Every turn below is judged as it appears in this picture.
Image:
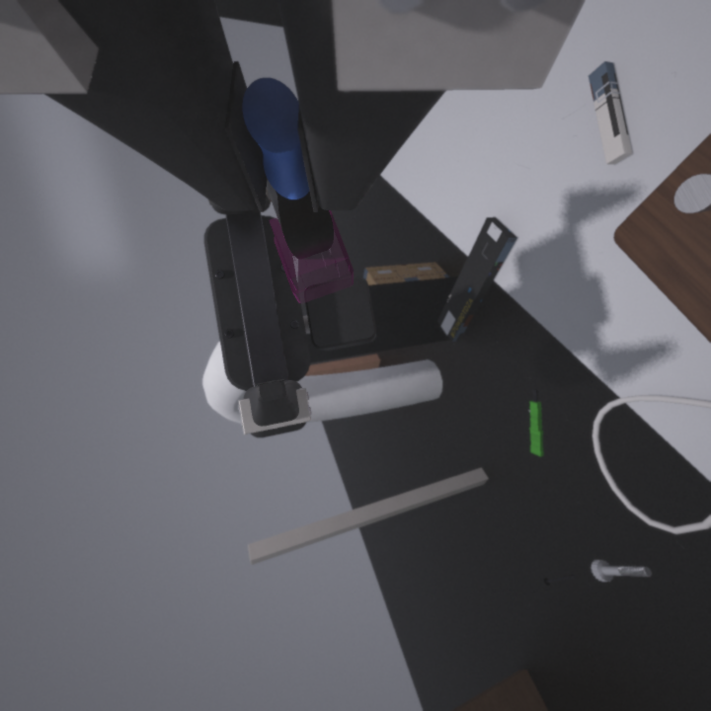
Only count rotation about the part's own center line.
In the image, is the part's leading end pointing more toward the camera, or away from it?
away
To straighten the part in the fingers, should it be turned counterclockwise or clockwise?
clockwise
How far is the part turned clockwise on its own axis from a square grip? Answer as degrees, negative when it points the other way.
-21
